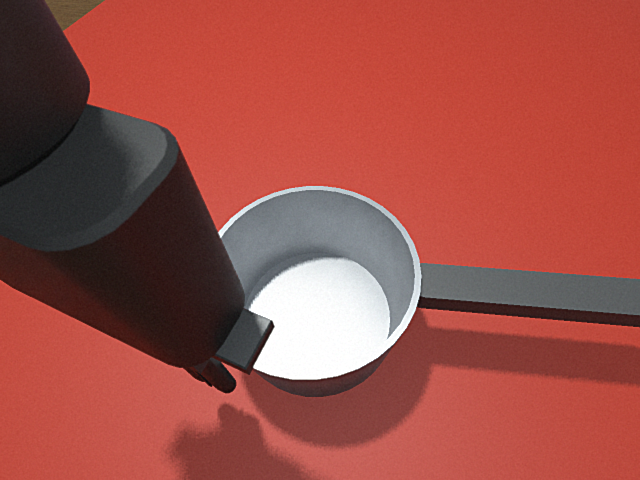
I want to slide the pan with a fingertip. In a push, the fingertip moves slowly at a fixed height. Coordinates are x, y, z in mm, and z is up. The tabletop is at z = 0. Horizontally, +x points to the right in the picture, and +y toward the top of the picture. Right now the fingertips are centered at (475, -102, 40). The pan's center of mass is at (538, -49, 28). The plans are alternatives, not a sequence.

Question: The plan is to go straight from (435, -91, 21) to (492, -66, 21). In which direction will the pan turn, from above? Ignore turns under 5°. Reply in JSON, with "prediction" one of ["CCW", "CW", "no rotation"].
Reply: {"prediction": "no rotation"}

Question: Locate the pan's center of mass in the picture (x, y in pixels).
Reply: (327, 299)

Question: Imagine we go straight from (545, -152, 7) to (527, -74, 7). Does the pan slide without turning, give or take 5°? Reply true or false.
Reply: false

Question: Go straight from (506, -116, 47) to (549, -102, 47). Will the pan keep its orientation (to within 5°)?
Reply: No.

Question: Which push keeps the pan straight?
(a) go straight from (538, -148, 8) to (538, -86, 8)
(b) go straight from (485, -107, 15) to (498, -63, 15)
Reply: (a)

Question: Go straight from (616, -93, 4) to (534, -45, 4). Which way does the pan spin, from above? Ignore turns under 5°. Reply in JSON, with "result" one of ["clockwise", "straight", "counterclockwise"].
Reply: {"result": "straight"}

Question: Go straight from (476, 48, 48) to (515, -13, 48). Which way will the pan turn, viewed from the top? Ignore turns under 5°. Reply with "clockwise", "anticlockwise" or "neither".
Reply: neither
